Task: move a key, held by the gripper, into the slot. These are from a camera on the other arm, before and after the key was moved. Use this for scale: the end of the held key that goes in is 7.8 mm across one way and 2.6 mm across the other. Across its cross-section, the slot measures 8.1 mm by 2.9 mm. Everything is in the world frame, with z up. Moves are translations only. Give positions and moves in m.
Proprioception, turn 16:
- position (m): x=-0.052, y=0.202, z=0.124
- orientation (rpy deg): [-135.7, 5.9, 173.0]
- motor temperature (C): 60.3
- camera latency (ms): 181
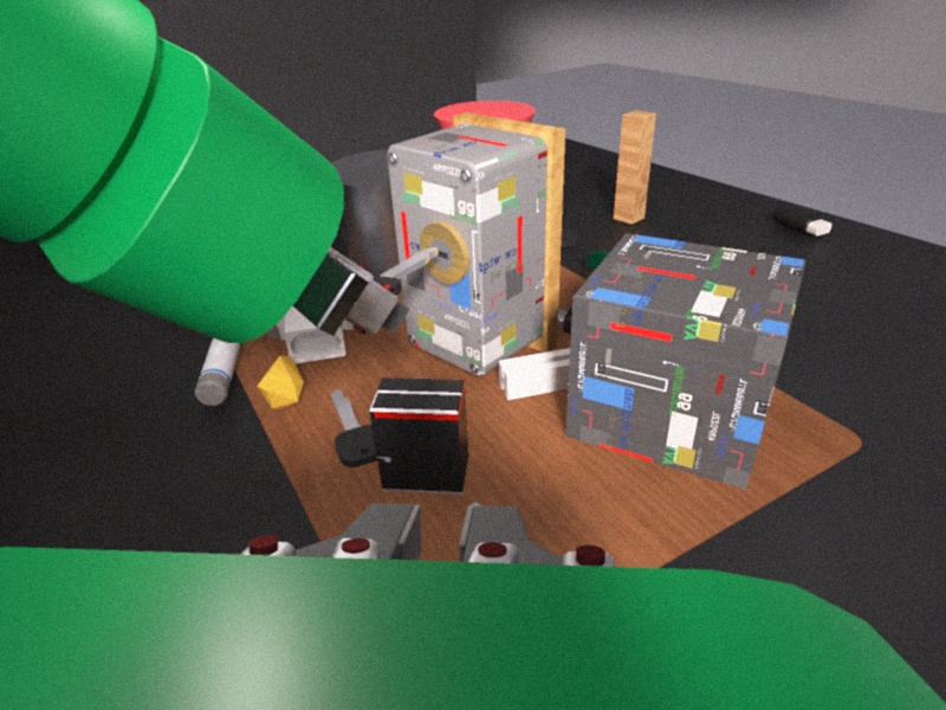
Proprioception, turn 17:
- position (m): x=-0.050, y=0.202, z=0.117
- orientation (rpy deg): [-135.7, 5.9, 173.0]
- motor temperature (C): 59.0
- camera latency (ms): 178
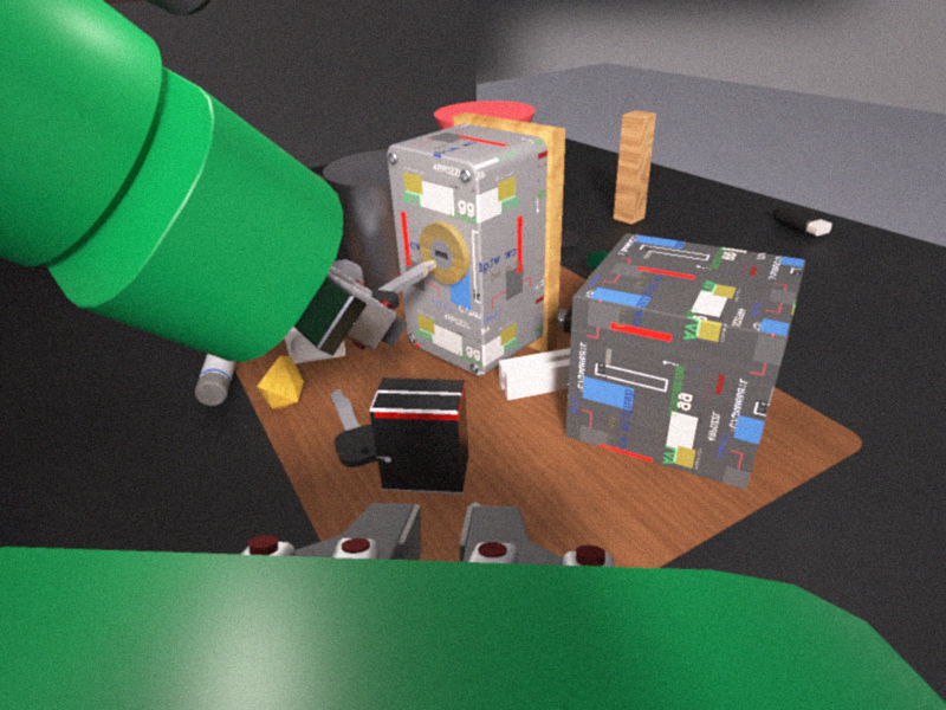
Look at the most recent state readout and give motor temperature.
59.0 C
